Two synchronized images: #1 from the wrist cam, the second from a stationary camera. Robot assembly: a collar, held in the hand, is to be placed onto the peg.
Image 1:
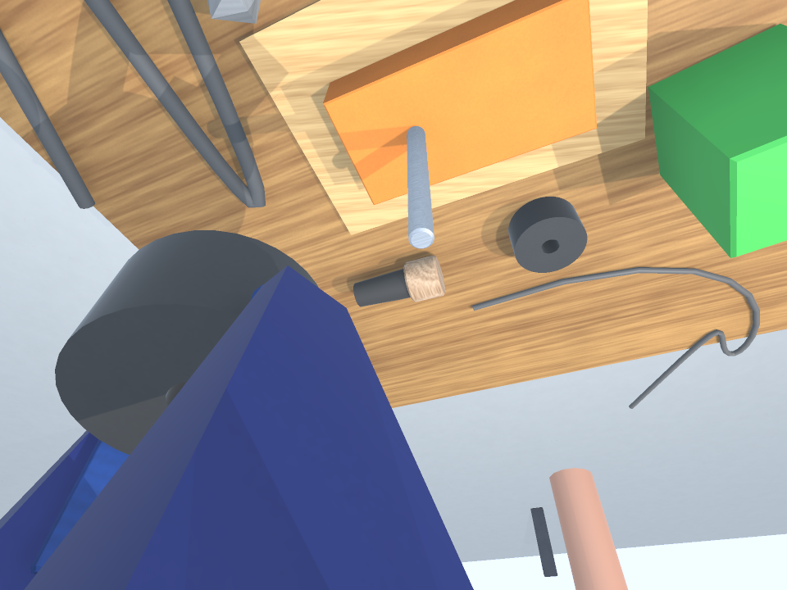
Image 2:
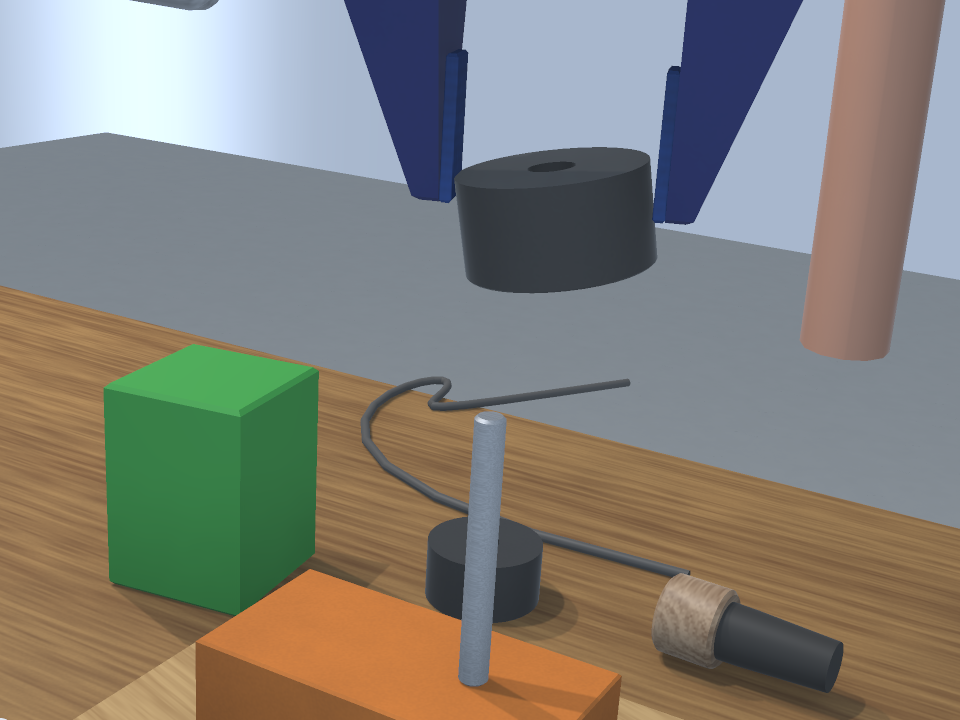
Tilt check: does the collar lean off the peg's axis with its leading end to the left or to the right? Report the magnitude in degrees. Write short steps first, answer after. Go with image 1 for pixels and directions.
Leading end at [227, 318]
10 mm back along its center line: [212, 365]
If it were straight, that would be at [207, 371]
The difference has a component of 6.0 px to the right
At about 7.45 px/mm, that's 6.0 / 7.45 = 0.8 mm
Its back end leans asin(0.8 / 10) = 5° that way, so its leading end points to the left
So: 5° left
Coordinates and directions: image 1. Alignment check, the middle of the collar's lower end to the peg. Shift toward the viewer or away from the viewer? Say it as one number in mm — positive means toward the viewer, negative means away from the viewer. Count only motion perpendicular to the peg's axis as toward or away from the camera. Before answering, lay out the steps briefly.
Image 1: leading end at [227, 318], peg at [421, 240]
Image 2: leading end at [561, 265], peg at [490, 415]
Let g be the gap along the axis, d the offset away from image 1's camera, and s the offset to the right in image 1
s ≈ -34.6 mm
In image 1 it looks 10.4 mm out along the axis: 0.6 g + 0.77 d + 0.21 s = 10.4
In image 2 it looks 25.4 mm out along the axis: 0.93 g + 0.18 d + 0.31 s = 25.4
Solving: g = 40.5 mm, d = -8.6 mm
So: -8.6
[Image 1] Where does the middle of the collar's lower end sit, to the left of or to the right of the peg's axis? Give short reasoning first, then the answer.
Leading end at [227, 318], peg at [421, 240]
Gap along the axis ≈ 40.2 mm
Pushed straight on, it lands at [279, 186]
Its miss has a component of 148.0 px to the left
Scale that way ≈ 4.28 px/mm
Offset = 148.0 / 4.28 = 34.6 mm
So: Left
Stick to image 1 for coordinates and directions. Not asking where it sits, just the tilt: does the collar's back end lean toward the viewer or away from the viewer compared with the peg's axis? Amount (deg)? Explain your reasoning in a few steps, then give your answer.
Leading end at [227, 318]
10 mm back along its center line: [212, 365]
If it were straight, that would be at [207, 371]
The difference has a component of 6.4 px toward the viewer
At about 4.23 px/mm, that's 6.4 / 4.23 = 1.5 mm
Its back end leans asin(1.5 / 10) = 9° that way, so its leading end points away from the viewer
So: 9° toward
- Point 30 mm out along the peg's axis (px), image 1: [426, 332]
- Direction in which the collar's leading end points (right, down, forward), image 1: [-0.09, -0.61, 0.79]
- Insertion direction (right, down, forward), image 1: [0.01, -0.71, 0.70]
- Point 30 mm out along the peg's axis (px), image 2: [500, 269]
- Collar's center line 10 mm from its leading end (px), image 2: [555, 206]
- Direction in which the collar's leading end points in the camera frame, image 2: [0.11, 0.94, 0.31]
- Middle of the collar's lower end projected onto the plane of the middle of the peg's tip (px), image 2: [542, 489]
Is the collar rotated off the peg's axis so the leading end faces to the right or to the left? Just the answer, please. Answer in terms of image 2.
Right
